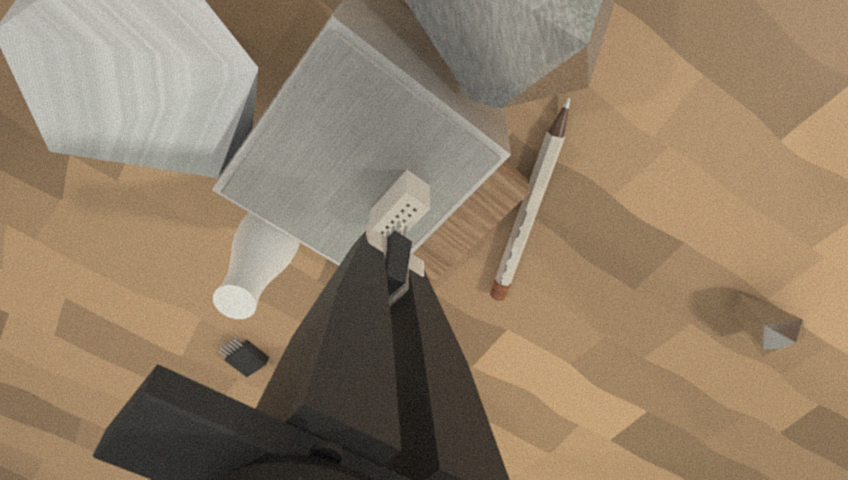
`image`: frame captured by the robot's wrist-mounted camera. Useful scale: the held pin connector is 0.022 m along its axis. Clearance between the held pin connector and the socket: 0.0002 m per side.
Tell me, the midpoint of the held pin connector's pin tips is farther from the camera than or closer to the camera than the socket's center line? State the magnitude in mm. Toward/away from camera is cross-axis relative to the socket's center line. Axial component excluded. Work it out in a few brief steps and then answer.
Tip at [389, 236], socket at [398, 221]
Gap along the axis ≈ 8.3 mm
Pushed straight in, it lands at [390, 220]
Its miss has a component of 1.1 px closer to the camera
Scale that way ≈ 2.75 px/mm
Offset = 1.1 / 2.75 = 0.4 mm
Answer: closer, 0.4 mm

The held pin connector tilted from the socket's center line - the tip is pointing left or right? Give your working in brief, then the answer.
Tip at [389, 236]
10 mm back along its center line: [384, 260]
If it were straight, that would be at [387, 257]
The difference has a component of 3.0 px left
At about 3.63 px/mm, that's 3.0 / 3.63 = 0.8 mm
Its tail end leans asin(0.8 / 10) = 5° that way, so its tip points right
Answer: right

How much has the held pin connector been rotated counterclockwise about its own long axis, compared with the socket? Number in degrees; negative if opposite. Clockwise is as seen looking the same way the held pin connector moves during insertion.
0

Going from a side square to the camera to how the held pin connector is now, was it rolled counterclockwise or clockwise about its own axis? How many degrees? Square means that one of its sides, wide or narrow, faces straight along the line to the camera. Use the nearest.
clockwise, 28 degrees

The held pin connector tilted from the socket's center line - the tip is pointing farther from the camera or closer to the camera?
closer

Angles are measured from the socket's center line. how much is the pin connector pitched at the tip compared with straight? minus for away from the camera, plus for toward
+7°

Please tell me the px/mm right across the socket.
3.3

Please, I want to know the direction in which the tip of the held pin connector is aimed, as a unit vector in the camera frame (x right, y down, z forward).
[0.09, -0.67, 0.73]

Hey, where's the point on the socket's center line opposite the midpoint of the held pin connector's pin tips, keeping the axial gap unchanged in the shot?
[397, 237]
